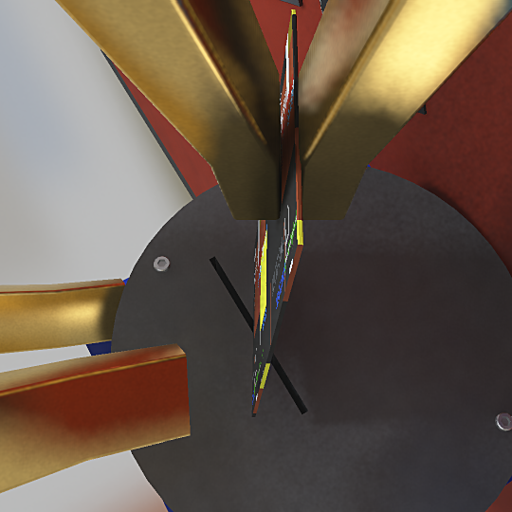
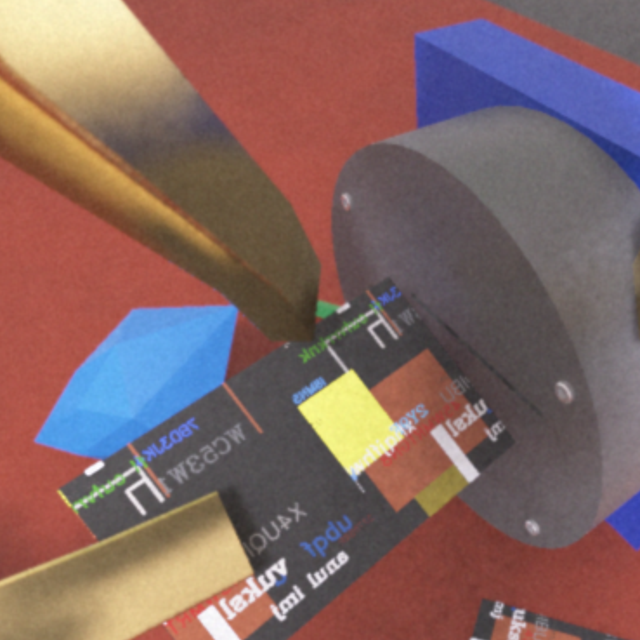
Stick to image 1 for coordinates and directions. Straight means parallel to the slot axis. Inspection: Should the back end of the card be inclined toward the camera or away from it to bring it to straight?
The back end should be inclined 7.2° toward the camera.
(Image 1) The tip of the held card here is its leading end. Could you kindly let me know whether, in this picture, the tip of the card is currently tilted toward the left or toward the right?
The tip is tilted toward the left.
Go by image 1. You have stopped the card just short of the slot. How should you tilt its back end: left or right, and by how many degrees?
Left, 4.5°
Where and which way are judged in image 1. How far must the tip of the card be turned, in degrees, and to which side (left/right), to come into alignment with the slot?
4.5 degrees, right
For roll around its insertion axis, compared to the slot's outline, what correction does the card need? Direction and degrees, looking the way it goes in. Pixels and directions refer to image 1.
Counterclockwise 31.0°
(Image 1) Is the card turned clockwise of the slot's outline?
Yes.
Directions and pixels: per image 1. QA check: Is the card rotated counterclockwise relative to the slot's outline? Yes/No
No
